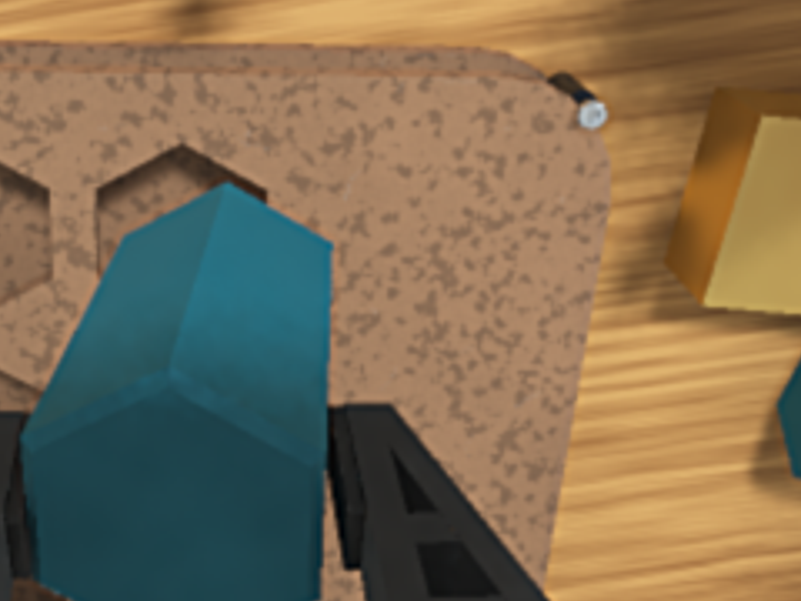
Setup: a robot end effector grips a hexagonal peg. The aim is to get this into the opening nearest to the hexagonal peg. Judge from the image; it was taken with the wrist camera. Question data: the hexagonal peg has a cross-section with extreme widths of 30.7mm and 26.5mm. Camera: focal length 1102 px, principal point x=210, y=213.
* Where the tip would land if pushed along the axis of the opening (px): x=220, y=195
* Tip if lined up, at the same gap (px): x=180, y=336
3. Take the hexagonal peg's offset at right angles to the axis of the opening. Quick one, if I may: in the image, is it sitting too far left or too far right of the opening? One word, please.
right
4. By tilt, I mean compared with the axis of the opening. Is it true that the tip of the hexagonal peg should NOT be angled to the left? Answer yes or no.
no
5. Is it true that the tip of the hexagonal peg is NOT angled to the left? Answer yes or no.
yes
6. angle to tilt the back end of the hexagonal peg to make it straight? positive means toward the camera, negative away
-2°
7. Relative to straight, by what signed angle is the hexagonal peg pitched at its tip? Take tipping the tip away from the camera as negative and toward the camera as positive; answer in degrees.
-2°
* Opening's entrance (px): x=181, y=235
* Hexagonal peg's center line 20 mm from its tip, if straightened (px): x=235, y=371
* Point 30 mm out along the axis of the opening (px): x=180, y=326
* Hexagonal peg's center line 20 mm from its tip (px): x=210, y=365
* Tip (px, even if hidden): x=228, y=290
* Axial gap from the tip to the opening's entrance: 33 mm
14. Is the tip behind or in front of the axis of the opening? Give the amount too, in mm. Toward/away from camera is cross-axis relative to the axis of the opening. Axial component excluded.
6 mm in front
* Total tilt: 8°
